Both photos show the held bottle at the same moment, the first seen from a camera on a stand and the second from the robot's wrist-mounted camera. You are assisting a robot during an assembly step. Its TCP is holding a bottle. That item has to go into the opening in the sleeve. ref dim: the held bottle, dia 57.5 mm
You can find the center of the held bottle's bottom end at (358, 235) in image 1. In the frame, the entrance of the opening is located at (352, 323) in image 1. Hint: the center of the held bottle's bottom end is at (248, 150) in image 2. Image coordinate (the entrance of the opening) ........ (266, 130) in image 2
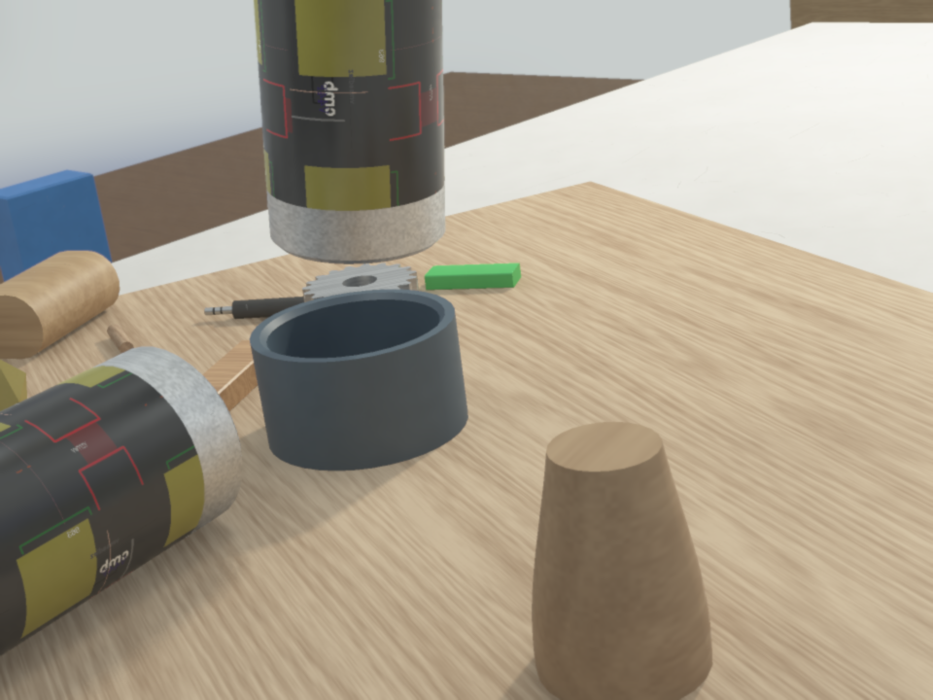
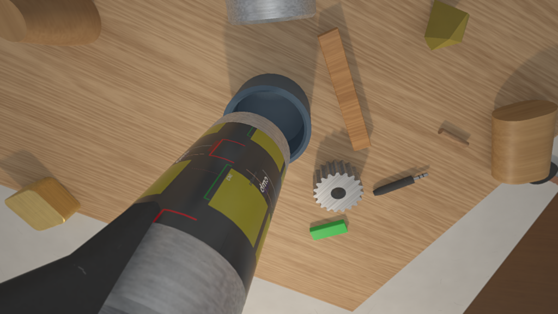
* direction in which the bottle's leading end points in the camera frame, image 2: [0.20, -0.51, 0.84]
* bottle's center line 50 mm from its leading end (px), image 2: (220, 197)
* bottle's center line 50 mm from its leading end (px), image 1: (351, 84)
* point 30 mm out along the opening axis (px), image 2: (260, 148)
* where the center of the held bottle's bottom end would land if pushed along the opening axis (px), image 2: (256, 131)
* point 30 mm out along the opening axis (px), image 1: (339, 238)
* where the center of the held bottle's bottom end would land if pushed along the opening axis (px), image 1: (371, 325)
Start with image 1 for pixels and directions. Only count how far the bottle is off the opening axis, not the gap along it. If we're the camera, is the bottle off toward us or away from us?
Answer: toward us
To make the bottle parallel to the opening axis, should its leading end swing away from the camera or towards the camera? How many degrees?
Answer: towards, 4.3 degrees
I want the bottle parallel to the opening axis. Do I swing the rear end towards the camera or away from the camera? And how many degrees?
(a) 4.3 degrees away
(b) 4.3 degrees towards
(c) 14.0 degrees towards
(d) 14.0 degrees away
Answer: a
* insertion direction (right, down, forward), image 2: [0.08, -0.50, 0.86]
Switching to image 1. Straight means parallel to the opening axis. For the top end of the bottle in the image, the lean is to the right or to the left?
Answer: right
